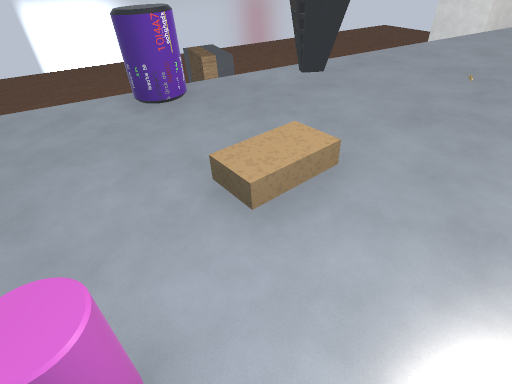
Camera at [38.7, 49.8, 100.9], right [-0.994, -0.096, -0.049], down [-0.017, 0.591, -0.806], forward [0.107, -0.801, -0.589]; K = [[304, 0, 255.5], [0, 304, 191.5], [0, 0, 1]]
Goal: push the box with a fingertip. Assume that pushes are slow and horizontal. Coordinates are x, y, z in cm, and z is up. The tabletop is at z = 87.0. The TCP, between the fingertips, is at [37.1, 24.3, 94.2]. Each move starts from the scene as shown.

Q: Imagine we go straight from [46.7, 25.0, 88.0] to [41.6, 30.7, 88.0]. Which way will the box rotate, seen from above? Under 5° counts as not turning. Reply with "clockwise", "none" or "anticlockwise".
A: anticlockwise

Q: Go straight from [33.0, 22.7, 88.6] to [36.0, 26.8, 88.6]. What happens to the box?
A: It slides, and turns clockwise by about 15° (seen from above).

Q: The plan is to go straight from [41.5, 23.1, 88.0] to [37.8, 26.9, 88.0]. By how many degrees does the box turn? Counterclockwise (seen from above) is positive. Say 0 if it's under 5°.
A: -39

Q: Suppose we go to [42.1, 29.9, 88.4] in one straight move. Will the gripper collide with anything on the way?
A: Yes

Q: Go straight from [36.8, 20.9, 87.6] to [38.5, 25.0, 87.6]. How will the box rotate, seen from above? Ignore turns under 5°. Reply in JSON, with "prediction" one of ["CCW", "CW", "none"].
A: {"prediction": "none"}

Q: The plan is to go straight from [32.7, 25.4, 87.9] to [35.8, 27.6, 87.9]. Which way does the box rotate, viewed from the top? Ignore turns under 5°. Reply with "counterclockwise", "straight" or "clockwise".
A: clockwise

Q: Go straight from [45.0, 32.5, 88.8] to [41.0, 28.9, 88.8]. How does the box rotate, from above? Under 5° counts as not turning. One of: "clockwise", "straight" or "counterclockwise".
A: straight

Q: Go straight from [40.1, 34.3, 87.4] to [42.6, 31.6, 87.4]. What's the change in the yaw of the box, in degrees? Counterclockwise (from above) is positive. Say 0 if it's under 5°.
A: -23

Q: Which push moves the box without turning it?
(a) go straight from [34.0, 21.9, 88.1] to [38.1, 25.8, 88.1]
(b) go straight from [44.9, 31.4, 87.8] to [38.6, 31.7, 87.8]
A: (a)

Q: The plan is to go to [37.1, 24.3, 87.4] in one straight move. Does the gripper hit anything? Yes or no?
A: Yes

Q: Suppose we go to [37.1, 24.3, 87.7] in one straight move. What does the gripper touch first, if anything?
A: The box
